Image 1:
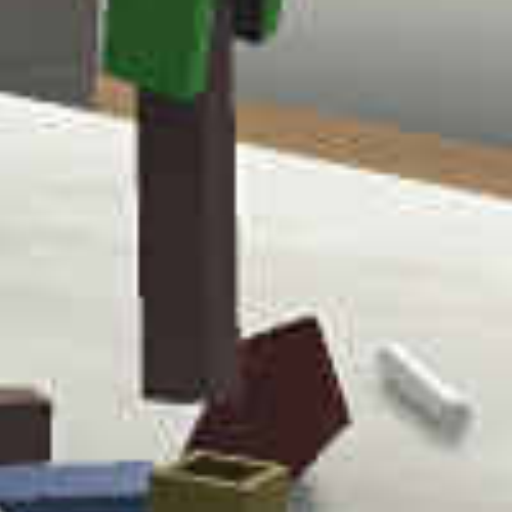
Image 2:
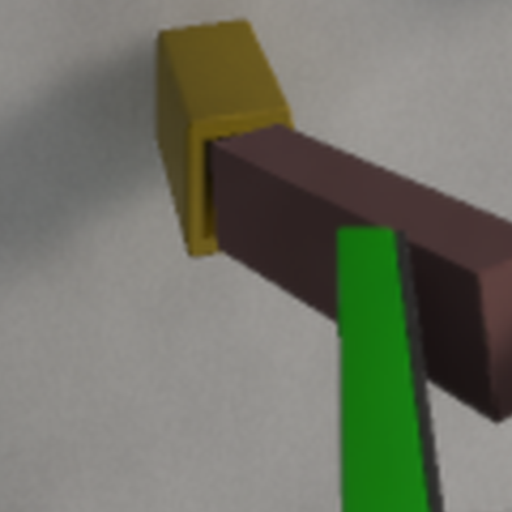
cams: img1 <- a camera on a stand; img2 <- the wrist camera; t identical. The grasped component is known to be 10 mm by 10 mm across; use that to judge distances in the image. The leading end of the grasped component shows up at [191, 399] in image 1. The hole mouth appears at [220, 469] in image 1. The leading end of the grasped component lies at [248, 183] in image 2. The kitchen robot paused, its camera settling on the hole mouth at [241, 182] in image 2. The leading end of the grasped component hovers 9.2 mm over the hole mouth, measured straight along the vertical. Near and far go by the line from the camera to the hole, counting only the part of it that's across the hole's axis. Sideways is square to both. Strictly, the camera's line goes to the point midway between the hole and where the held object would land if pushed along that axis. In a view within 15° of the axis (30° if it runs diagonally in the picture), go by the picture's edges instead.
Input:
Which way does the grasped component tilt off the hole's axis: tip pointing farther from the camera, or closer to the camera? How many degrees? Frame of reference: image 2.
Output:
farther, 5°

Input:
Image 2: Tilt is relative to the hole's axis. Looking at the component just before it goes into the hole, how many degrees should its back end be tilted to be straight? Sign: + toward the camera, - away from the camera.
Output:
-5°

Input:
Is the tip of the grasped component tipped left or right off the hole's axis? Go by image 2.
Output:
left

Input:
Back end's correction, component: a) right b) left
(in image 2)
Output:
b

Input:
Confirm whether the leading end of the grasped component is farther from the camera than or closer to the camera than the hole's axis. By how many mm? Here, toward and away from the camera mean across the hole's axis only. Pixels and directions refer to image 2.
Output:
closer, 4 mm
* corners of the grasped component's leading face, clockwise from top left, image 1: [141, 399], [209, 394], [241, 400], [173, 405]
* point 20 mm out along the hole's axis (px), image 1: [228, 324]
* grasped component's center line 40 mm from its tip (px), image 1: [184, 104]
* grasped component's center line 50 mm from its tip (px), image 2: [485, 306]
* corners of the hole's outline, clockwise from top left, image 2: [201, 139], [279, 127], [281, 225], [202, 238]
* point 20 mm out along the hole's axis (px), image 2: [277, 279]
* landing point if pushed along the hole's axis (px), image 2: [233, 144]
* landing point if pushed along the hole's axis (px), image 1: [188, 465]

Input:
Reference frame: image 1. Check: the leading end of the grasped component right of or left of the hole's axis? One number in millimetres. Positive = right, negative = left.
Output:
-4
